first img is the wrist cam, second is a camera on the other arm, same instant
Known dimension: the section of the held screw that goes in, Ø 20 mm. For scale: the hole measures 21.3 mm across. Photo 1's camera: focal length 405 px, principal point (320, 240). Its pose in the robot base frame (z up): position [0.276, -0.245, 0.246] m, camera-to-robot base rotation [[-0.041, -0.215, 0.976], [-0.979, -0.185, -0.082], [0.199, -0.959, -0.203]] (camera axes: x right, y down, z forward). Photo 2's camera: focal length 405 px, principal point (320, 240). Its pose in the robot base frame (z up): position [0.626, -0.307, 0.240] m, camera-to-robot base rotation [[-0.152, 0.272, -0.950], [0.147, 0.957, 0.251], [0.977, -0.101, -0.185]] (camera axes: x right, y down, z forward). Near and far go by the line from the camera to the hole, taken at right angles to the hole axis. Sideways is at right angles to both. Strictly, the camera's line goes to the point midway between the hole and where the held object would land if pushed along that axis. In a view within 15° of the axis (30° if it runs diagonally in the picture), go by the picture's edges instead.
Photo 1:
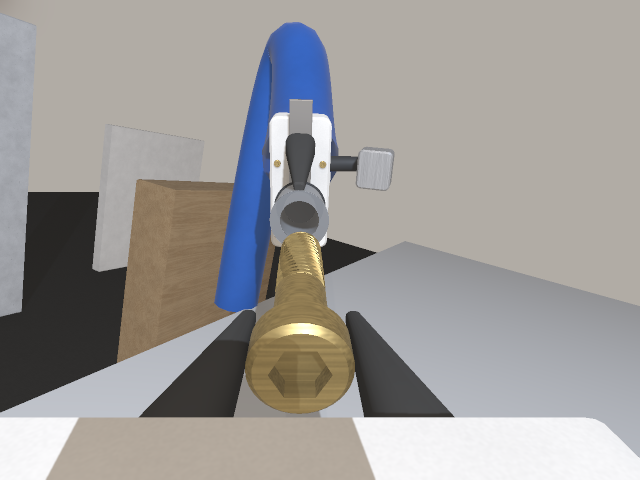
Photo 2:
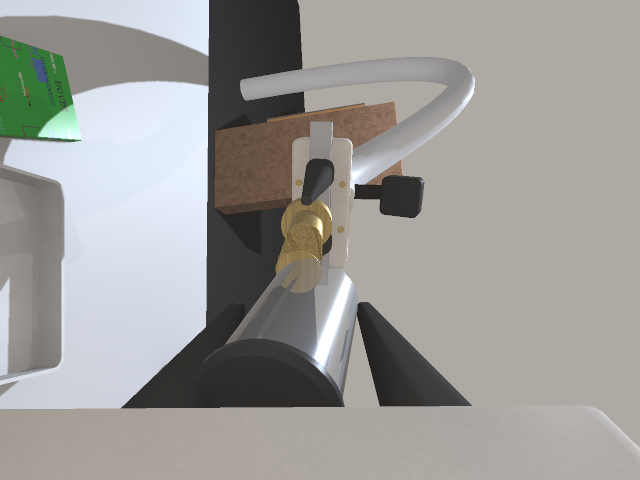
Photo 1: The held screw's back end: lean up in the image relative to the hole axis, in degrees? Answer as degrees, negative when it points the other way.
-9

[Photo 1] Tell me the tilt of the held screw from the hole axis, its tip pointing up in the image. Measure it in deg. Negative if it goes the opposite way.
9

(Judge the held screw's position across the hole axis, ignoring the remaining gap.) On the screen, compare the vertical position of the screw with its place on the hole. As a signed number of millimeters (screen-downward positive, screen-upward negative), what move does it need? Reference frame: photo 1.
-11 mm

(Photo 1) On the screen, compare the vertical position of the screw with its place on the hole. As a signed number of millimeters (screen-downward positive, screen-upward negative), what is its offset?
+11 mm

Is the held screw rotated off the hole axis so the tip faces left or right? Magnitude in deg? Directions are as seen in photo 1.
0°
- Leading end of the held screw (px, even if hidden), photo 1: (300, 249)
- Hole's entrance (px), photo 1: (299, 220)
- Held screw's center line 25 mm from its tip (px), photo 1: (300, 271)
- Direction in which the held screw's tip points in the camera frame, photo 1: [-0.04, -0.35, 0.94]
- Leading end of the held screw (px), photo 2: (298, 272)
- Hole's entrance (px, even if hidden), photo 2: (313, 301)
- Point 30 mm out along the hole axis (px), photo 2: (325, 272)
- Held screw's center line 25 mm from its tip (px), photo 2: (301, 253)
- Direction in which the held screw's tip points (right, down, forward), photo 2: [-0.01, 0.28, -0.96]
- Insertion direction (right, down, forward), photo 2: [-0.16, 0.27, -0.95]
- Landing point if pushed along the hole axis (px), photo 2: (284, 296)
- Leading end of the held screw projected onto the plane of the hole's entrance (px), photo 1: (300, 239)

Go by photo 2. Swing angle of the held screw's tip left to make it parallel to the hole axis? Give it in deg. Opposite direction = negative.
8
